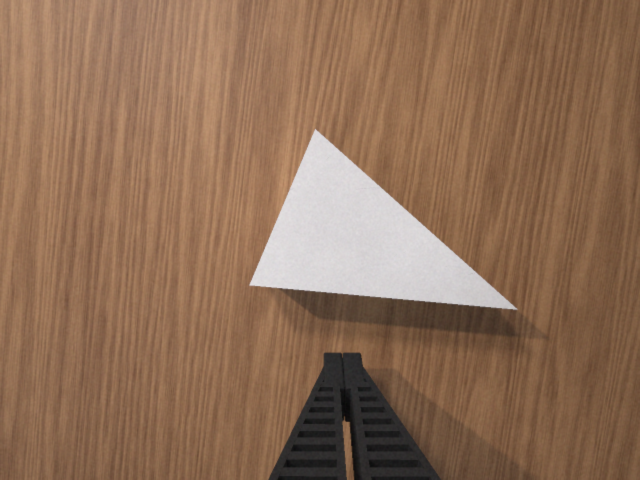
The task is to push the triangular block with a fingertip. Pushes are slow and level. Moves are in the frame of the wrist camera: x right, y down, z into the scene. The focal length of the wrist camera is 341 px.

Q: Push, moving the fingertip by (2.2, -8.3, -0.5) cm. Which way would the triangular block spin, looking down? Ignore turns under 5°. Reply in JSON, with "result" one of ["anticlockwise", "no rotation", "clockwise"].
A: {"result": "anticlockwise"}
